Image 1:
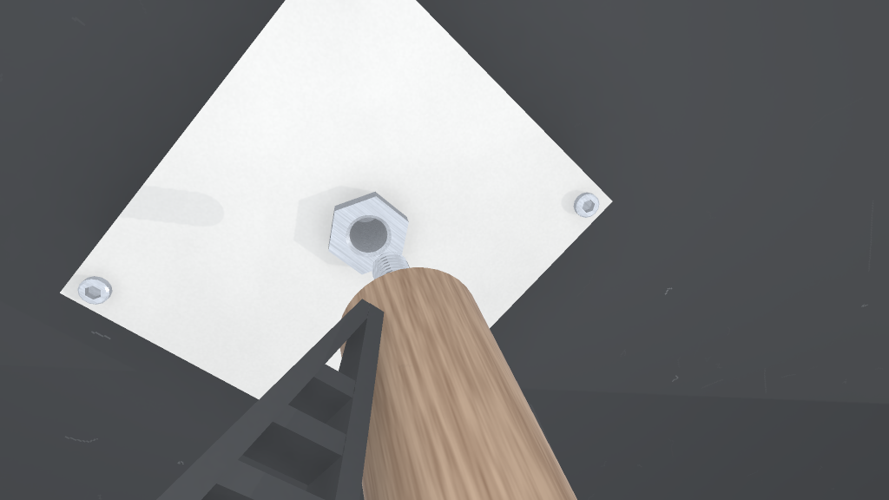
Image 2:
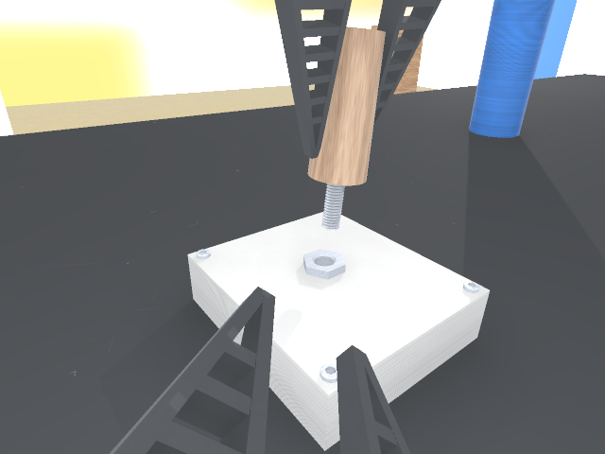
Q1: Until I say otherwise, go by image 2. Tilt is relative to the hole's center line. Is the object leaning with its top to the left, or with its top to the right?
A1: Top to the right
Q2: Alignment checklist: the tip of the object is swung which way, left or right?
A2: left
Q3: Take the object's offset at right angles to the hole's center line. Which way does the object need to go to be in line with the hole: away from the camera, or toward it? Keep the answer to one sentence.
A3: It needs to go toward the camera.
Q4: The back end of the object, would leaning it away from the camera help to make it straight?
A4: No
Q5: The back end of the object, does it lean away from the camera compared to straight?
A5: Yes
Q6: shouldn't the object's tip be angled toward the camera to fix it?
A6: no
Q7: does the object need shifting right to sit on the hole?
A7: no
